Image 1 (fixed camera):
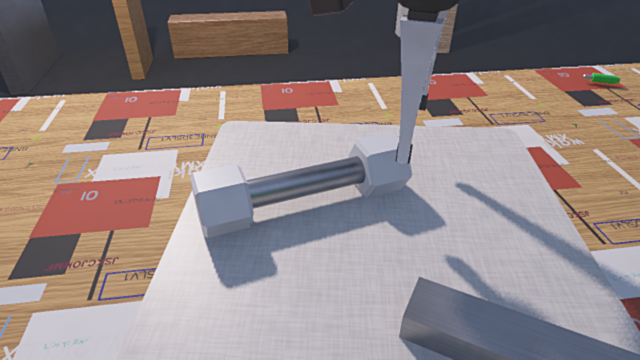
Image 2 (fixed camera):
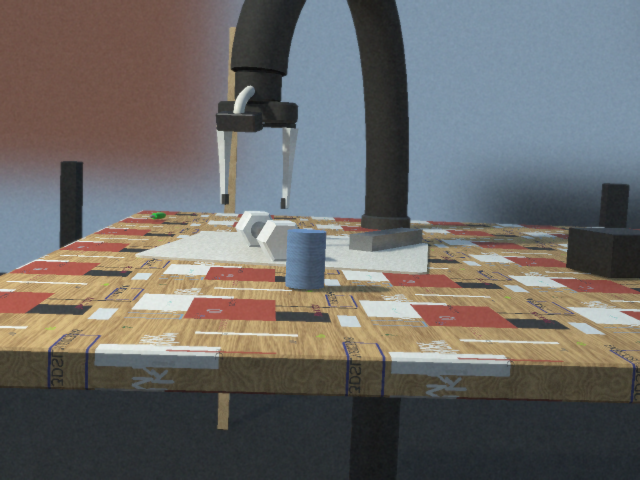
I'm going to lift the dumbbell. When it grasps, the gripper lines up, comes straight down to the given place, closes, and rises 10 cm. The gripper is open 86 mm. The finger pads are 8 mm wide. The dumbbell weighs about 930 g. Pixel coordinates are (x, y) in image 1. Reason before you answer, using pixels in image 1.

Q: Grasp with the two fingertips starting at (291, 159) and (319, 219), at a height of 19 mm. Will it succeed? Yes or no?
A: Way in: clear.
The fingers overlap it by 16 mm from their tips.
Width at the pads: 24 mm
Once gripped, the pads press on it about 5° from head-on.
Weight: about 930 g
Center of mass: (305, 181), 2 mm horizontally from the middle of where it's gripped
The pads can hold that.
Answer: Yes
